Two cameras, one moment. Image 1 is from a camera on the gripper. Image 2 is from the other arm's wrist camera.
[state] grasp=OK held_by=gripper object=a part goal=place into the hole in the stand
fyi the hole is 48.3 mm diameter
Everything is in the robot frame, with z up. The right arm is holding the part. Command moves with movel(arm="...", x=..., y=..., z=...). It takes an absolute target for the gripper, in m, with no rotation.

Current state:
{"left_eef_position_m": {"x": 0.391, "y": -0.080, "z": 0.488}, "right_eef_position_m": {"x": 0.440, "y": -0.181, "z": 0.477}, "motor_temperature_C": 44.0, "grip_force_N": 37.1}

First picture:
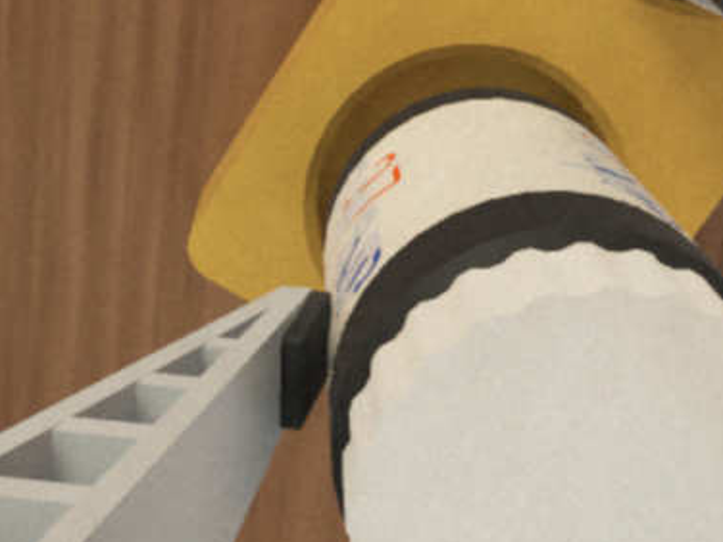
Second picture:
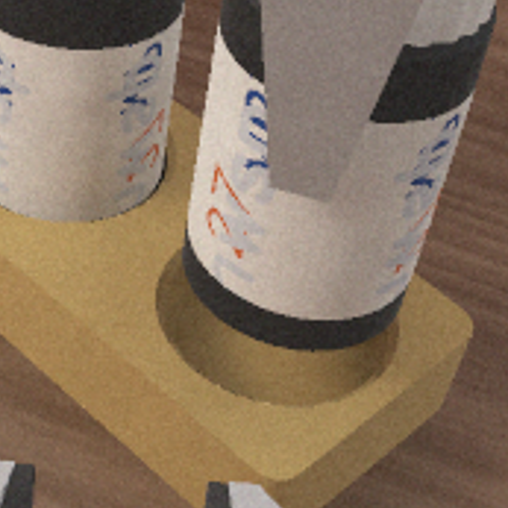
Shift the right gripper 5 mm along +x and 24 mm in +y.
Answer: movel(arm="right", x=0.445, y=-0.157, z=0.477)
